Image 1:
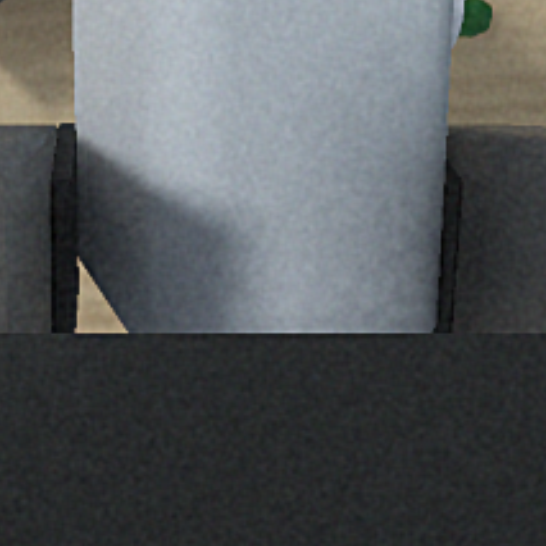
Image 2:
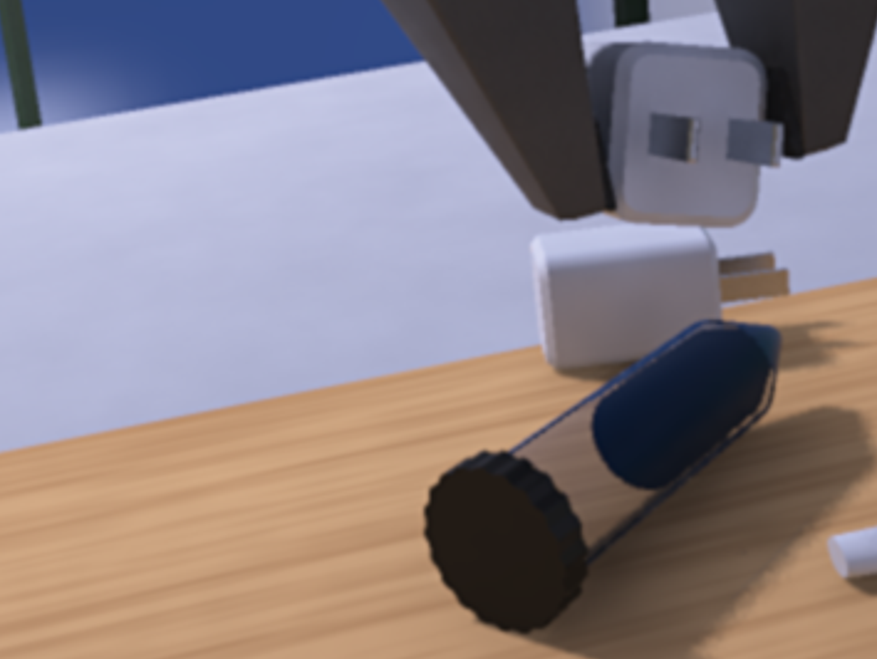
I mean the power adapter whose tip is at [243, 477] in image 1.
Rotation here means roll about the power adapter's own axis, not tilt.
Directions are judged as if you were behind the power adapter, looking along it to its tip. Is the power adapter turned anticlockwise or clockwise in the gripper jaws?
Anticlockwise
